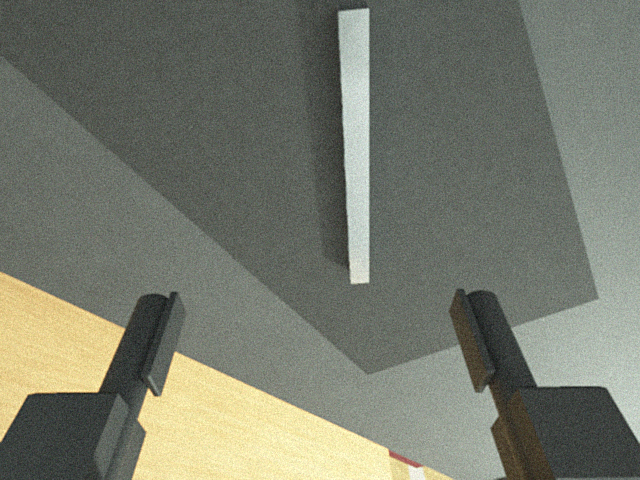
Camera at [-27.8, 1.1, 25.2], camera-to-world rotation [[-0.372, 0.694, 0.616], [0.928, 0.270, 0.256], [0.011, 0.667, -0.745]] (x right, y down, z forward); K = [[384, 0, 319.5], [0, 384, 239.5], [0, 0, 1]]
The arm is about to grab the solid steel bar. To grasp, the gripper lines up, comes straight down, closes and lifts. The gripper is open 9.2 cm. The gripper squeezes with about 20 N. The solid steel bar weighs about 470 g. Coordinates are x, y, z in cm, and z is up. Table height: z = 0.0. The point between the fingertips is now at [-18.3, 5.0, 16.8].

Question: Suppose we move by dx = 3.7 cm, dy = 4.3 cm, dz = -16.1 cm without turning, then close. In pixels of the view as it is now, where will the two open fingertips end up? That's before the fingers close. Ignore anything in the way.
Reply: [289, 173] and [413, 172]

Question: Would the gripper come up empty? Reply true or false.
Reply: false

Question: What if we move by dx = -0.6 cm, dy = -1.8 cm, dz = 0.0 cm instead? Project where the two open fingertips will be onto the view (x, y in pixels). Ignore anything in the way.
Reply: [128, 279] and [415, 276]

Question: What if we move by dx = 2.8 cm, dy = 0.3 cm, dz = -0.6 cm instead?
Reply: [184, 335] and [413, 332]
